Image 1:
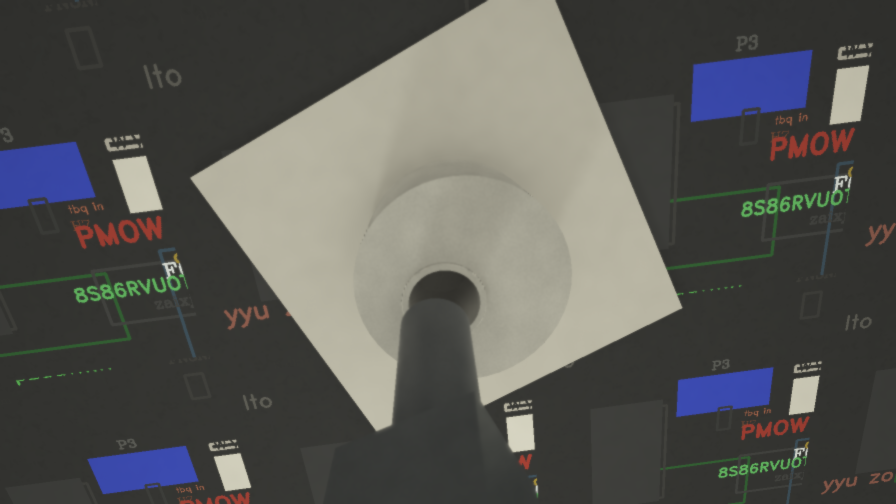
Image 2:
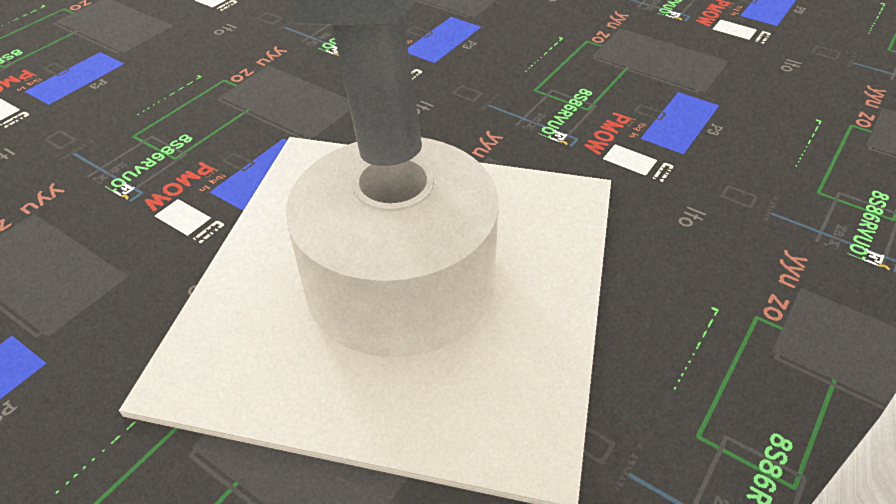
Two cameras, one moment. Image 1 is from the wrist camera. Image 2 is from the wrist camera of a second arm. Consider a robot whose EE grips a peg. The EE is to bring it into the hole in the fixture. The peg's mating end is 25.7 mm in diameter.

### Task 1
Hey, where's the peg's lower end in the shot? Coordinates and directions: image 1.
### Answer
[435, 328]
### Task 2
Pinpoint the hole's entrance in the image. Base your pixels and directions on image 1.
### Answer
[444, 304]
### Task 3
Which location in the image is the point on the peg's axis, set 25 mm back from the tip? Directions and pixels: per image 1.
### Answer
[436, 373]
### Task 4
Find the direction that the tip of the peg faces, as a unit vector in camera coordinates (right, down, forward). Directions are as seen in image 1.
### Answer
[-0.03, -0.43, 0.90]
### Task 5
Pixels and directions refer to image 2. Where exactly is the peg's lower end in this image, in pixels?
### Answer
[390, 148]
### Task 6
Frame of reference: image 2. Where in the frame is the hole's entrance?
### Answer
[393, 180]
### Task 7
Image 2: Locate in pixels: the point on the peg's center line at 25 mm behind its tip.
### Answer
[380, 92]
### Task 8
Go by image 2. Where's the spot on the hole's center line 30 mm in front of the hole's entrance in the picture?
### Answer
[387, 120]
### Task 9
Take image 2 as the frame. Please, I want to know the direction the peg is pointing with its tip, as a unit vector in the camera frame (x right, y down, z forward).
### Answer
[0.10, 0.76, 0.65]
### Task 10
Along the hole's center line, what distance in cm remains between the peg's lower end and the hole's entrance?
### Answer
1.20 cm
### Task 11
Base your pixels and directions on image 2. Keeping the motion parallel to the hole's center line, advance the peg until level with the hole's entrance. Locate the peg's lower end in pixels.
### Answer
[392, 171]
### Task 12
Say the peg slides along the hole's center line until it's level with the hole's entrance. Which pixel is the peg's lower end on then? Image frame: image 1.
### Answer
[434, 313]
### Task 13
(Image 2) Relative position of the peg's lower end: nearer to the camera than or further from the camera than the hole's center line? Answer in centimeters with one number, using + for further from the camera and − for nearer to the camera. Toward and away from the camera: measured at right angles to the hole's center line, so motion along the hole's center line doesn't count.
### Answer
0.58
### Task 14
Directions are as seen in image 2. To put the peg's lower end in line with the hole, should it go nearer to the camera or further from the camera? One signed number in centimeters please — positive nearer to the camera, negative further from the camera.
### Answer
0.58
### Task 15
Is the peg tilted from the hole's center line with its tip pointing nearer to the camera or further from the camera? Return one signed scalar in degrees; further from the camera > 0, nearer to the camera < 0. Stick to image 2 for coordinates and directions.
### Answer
-6
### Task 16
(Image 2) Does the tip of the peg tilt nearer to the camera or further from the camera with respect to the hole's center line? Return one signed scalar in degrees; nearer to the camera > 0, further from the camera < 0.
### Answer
6
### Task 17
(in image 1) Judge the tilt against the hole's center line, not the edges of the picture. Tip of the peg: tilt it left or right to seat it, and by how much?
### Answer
Left by 2°
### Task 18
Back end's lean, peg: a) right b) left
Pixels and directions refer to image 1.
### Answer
b
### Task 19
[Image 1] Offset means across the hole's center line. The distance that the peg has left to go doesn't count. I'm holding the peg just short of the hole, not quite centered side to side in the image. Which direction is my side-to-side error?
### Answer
Leftward.
